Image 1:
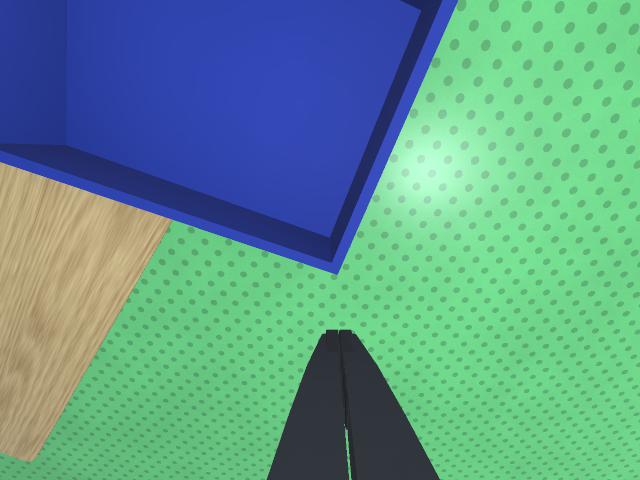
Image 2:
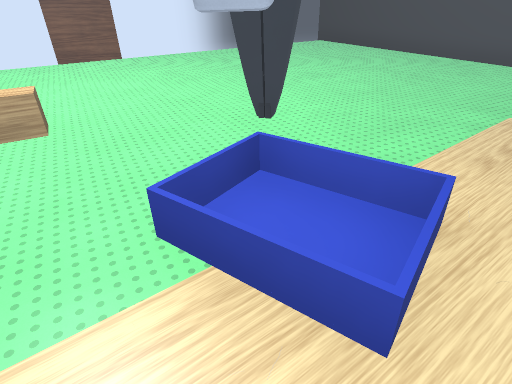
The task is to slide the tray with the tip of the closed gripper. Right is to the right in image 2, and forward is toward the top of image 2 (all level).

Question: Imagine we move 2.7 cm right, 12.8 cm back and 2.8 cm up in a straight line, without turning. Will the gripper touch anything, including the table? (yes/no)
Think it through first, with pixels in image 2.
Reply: Path of the gripper's tip: (265, 116) to (334, 142)
Height above the table: 3.4 cm to 6.3 cm
Nothing is in the way.
Answer: no
